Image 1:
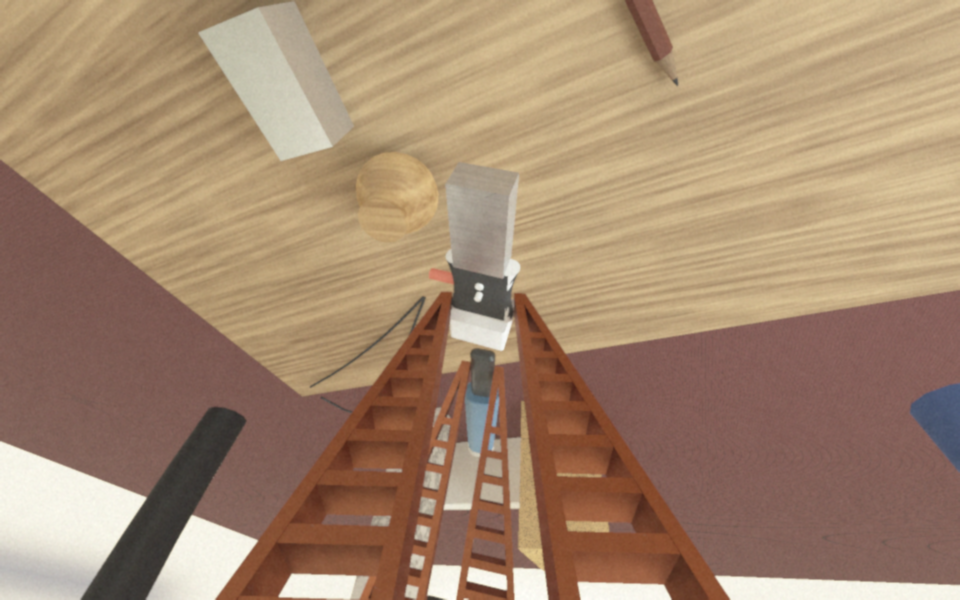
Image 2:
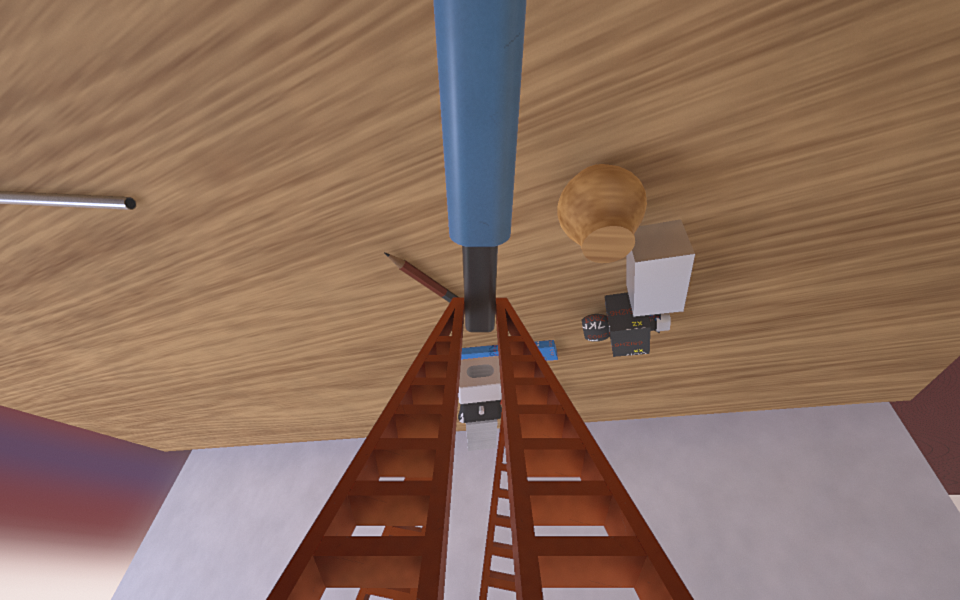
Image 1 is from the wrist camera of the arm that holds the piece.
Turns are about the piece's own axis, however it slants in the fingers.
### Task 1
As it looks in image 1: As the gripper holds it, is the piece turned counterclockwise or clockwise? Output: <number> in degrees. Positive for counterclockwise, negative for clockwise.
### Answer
-16.1
